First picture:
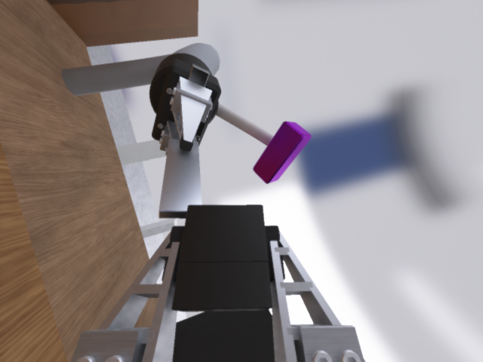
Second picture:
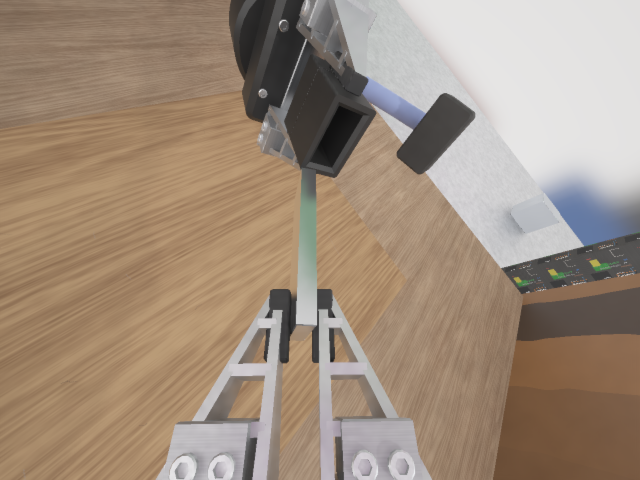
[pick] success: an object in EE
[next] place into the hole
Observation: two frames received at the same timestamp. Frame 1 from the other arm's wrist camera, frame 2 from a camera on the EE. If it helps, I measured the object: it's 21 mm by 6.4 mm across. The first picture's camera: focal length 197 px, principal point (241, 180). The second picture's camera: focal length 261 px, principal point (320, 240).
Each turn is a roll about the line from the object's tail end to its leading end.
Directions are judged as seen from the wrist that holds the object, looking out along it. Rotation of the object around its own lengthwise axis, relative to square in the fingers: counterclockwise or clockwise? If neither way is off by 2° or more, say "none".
clockwise
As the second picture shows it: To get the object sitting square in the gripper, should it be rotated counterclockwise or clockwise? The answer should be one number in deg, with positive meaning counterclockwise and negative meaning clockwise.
12
